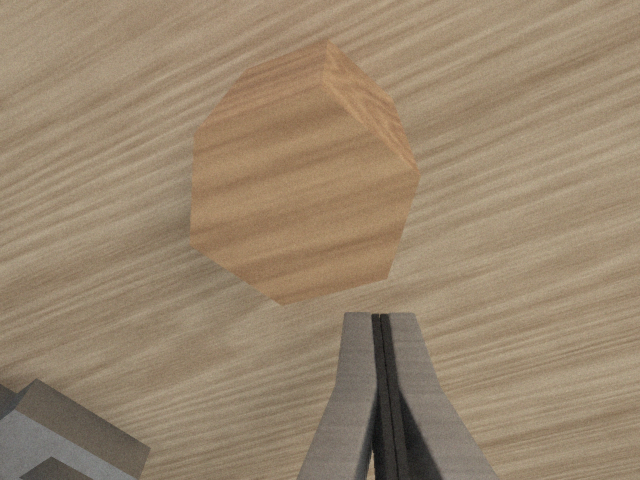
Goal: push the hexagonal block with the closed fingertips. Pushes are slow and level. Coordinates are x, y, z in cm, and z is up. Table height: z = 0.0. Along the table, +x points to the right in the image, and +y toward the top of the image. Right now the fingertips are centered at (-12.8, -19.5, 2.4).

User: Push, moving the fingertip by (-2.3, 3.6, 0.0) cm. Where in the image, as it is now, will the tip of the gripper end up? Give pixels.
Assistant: (274, 215)

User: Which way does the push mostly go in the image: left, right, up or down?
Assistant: up

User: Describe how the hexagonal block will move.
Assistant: It slides, and turns clockwise by about 20° (seen from above).
